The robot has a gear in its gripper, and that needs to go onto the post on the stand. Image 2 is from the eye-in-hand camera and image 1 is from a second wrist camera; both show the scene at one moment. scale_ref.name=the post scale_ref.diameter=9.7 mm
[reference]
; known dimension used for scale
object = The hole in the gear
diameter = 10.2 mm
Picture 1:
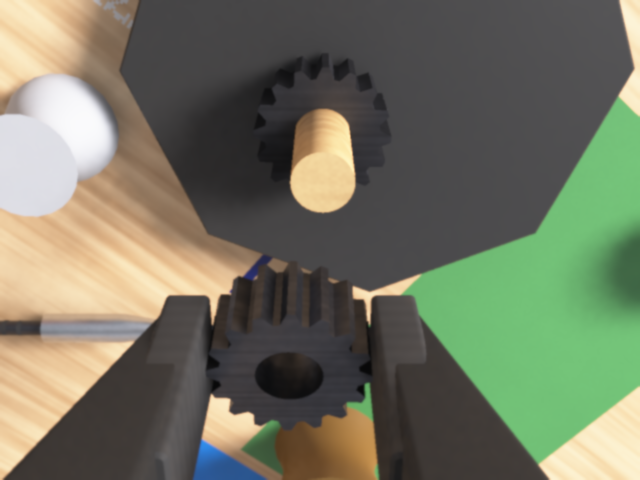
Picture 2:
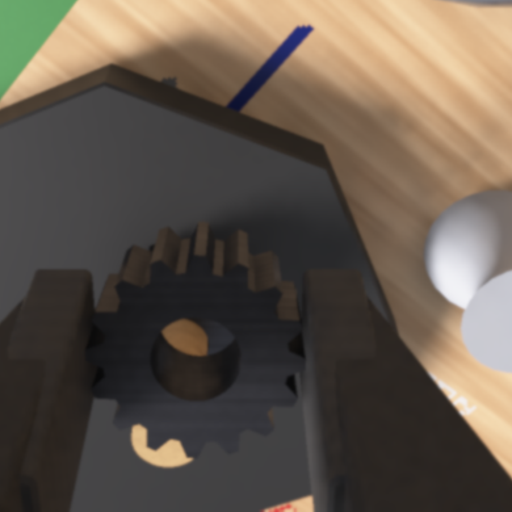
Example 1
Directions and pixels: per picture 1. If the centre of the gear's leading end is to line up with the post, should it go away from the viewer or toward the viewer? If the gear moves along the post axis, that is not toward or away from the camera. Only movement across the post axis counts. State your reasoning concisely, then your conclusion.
Picture 1: leading end at (291, 321), post at (322, 182)
Picture 2: leading end at (199, 317), post at (167, 439)
Let g be the gap along the axis, d the offset away from picture 1's camera, and s the offset to the right in picture 1
s ≈ -4.1 mm
In picture 1 it looks 22.0 mm out along the axis: 0.37 g + 0.93 d + 0.05 s = 22.0
In picture 2 it looks -14.7 mm out along the axis: 0.66 g - 0.75 d + 0.05 s = -14.7
Solving: g = 3.6 mm, d = 22.5 mm
=> Toward
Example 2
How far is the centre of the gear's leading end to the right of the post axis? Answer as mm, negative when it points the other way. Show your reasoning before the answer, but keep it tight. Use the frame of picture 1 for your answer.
Leading end at (291, 321), post at (322, 182)
Gap along the axis ≈ 3.7 mm
Pushed straight on, it lands at (292, 309)
Its miss has a component of 25.8 px to the left
Scale that way ≈ 6.34 px/mm
Offset = 25.8 / 6.34 = 4.1 mm
=> -4.1
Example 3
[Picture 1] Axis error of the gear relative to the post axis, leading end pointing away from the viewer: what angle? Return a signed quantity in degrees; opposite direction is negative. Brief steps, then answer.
If it were straight, the gear would be seen about 33° from end-on
It's seen about 43° from end-on
Its back end leans 43 - 33 = 10° away from the viewer, so its leading end points toward the viewer
=> -10
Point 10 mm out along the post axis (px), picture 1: (323, 209)
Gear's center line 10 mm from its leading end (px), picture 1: (289, 367)
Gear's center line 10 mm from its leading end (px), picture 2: (196, 353)
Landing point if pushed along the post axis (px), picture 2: (200, 301)
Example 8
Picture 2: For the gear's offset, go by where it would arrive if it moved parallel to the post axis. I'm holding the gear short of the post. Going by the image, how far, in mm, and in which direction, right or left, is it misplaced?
2.9 mm, right
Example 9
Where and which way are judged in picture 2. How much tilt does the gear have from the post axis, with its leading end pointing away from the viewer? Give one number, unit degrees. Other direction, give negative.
+10
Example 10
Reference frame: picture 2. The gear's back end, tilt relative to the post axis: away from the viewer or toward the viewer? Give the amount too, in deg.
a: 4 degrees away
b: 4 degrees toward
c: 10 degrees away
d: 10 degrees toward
d
